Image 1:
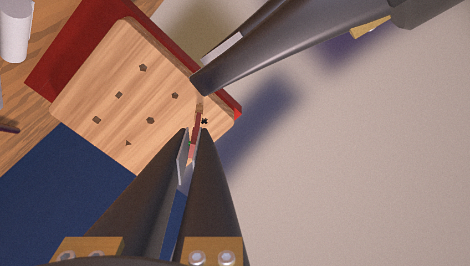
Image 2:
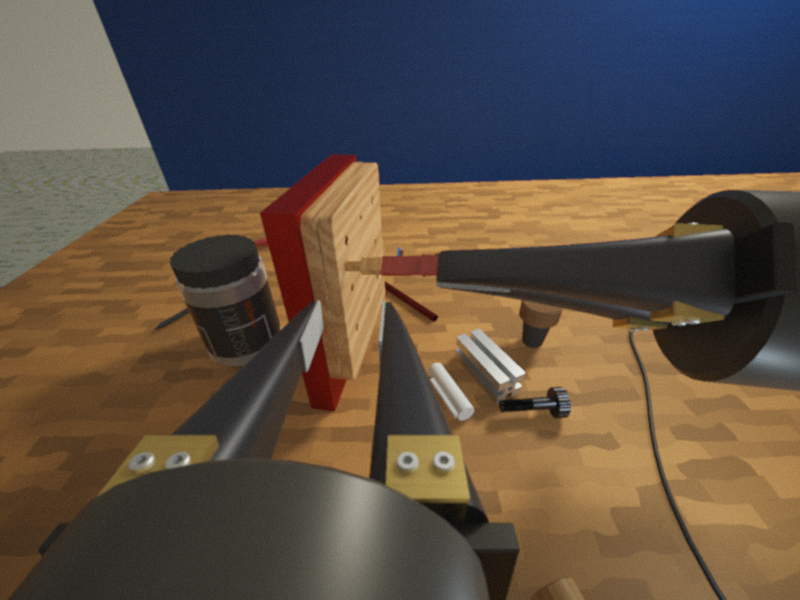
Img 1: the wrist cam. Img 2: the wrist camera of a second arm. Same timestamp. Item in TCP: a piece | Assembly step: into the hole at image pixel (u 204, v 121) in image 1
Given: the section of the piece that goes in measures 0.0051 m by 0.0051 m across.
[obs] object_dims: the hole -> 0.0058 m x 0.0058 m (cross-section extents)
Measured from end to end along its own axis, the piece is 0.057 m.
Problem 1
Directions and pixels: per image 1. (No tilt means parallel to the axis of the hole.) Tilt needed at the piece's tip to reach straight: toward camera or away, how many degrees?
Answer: Away, 3°

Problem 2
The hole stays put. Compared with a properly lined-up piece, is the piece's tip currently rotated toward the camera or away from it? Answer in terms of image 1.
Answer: The tip is rotated 3° toward the camera.

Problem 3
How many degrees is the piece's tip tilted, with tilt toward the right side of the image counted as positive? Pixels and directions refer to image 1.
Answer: -3°

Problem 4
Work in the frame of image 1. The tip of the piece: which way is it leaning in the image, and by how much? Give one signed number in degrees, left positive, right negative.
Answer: 3°

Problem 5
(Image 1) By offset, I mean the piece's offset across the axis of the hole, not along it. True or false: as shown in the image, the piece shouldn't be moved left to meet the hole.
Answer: True

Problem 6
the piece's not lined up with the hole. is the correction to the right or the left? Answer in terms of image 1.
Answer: to the right

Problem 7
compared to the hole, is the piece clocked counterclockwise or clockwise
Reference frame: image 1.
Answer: counterclockwise

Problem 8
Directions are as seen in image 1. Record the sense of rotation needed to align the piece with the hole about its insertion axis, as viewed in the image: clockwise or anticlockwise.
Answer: clockwise

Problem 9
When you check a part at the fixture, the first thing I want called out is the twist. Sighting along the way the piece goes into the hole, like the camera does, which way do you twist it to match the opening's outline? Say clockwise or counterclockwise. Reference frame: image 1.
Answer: clockwise

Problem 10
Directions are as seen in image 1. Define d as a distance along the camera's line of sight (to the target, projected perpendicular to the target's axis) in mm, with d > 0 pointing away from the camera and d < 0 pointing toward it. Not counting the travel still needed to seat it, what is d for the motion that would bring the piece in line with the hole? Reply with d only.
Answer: 11.6
